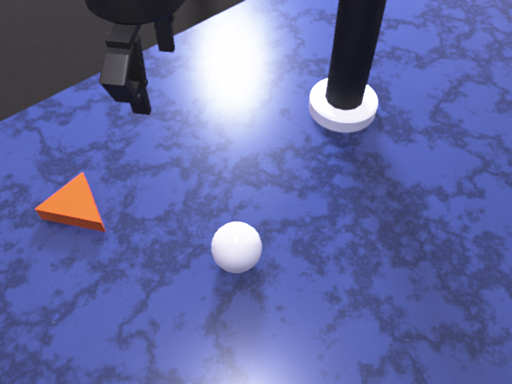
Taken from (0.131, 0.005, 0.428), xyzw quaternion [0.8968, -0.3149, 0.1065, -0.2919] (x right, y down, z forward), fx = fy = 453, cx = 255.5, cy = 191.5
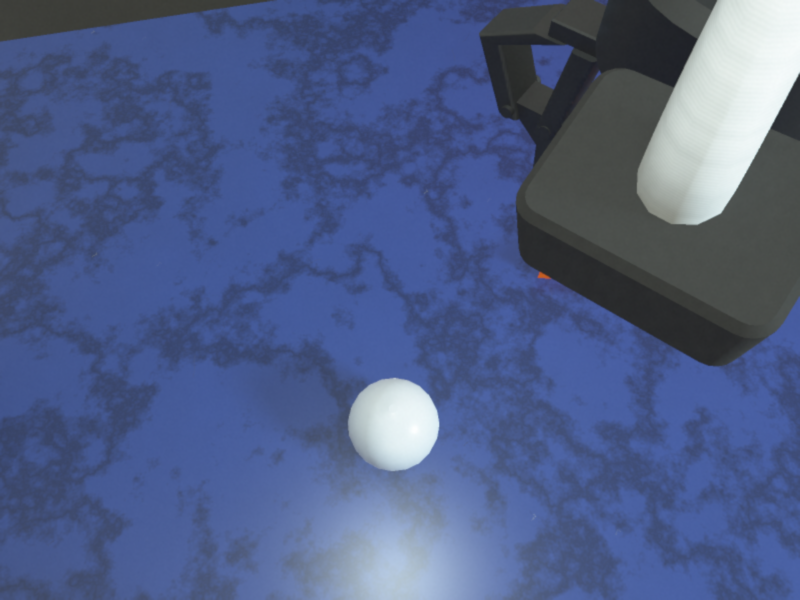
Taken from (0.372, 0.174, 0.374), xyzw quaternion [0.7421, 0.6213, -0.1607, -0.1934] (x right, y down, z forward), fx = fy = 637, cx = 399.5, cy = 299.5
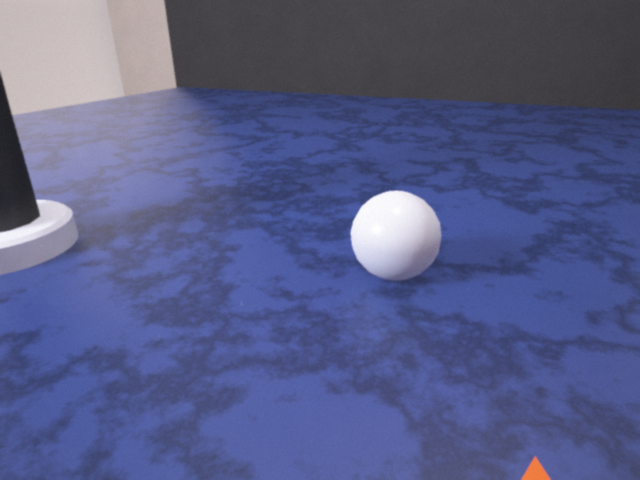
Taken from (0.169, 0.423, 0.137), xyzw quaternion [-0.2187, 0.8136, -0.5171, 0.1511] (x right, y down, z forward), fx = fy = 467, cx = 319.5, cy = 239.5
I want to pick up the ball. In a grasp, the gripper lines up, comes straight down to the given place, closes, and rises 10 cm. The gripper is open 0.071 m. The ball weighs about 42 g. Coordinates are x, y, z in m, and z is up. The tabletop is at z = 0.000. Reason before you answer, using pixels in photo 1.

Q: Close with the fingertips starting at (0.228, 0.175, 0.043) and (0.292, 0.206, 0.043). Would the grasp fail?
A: Open fingertips: (219, 267) and (252, 211)
Their height above the table: 0.043 m
Way in: clear.
The fingers overlap it by 0.008 m from their tips.
They meet a corner or a slope.
That's too steep for friction to hold.
Answer: Yes.
